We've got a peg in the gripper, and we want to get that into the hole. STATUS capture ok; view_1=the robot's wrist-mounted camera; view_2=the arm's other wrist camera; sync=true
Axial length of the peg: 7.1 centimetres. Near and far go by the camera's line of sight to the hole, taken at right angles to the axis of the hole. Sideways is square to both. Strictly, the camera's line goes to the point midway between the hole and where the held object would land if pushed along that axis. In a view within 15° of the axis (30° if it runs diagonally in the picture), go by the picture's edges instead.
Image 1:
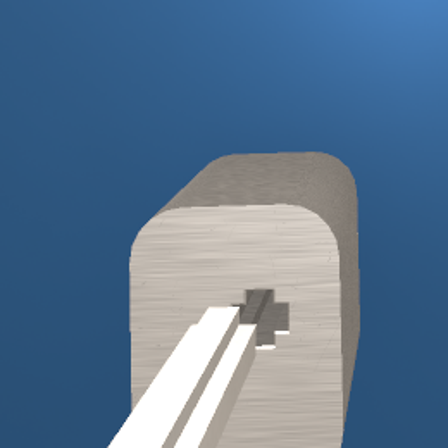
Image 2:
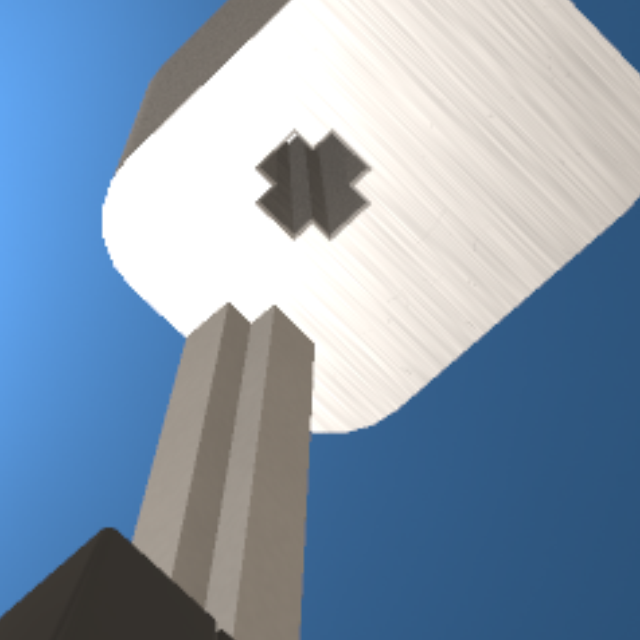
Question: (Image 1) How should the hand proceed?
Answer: Swing the peg's back end 4 degrees away from the viewer, pivoting on its tip. Move the peg 4.0 mm to the right and 7.7 mm away from the viewer. Then slide it straight in.
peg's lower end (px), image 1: (223, 340)
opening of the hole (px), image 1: (259, 318)
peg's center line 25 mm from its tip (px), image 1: (180, 418)
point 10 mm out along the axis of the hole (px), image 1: (248, 343)
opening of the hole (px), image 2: (313, 185)
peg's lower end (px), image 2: (249, 360)
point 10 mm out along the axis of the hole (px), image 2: (316, 217)
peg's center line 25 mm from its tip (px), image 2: (222, 540)
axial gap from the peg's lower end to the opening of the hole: 28.3 mm
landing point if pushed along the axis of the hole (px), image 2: (253, 241)
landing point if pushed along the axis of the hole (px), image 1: (258, 272)
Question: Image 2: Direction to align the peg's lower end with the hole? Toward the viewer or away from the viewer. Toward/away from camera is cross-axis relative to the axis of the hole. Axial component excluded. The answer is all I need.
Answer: toward
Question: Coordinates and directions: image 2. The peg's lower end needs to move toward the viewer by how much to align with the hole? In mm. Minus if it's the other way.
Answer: +5.9
